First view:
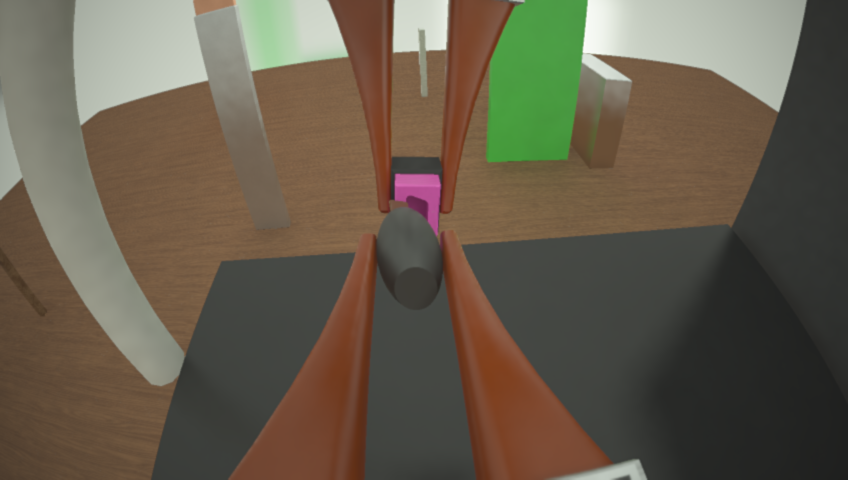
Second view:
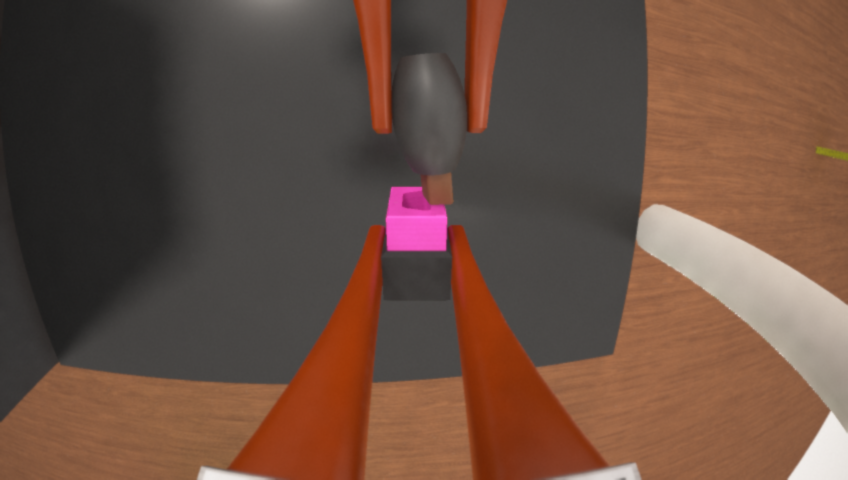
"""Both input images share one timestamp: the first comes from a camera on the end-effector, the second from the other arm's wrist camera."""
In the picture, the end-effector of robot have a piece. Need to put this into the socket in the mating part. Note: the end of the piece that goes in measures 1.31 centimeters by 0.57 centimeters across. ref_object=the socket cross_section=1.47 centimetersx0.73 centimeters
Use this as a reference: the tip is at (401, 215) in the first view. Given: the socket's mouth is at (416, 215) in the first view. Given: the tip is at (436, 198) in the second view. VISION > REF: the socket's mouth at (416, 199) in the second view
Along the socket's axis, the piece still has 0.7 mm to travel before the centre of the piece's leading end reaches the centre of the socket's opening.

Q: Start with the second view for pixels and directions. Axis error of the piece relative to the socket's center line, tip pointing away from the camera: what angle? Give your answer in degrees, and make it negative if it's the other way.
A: -3

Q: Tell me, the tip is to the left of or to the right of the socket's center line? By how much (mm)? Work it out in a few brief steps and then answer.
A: Tip at (436, 198), socket at (416, 199)
Gap along the axis ≈ 0.7 mm
Pushed straight in, it lands at (436, 200)
Its miss has a component of 20.1 px to the right
Scale that way ≈ 3.85 px/mm
Offset = 20.1 / 3.85 = 5.2 mm
Answer: right, 5.2 mm

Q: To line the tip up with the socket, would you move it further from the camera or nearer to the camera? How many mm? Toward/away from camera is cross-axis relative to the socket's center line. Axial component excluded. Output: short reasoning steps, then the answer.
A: The second view: tip at (436, 198), socket at (416, 199)
The first view: tip at (401, 215), socket at (416, 215)
Let g be the gap along the axis, d the offset away from the second view's camera, and s the offset to the right in the second view
s ≈ 5.2 mm
In the second view it looks 0.4 mm out along the axis: 0.93 g + 0.36 d - 0.01 s = 0.4
In the first view it looks -0.7 mm out along the axis: 0.47 g + 0.87 d - 0.12 s = -0.7
Solving: g = 0.7 mm, d = -0.4 mm
Answer: further, 0.4 mm

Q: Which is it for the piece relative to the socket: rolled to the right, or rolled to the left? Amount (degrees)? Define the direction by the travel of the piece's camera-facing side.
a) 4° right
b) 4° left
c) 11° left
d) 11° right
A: d

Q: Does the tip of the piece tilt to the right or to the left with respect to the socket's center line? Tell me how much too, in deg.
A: right, 6°

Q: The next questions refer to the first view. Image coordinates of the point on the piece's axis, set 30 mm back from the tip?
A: (412, 273)

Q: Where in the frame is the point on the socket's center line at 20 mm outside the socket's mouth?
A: (419, 249)

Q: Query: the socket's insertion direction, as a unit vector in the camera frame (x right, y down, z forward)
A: [-0.05, -0.52, 0.85]

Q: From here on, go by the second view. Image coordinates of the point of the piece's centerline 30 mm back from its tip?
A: (425, 81)

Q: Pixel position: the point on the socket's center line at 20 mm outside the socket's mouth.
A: (416, 123)

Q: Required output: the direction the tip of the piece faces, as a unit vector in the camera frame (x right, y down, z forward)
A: [0.10, 0.91, 0.41]

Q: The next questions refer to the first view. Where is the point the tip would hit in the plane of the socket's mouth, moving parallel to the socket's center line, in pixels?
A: (401, 214)
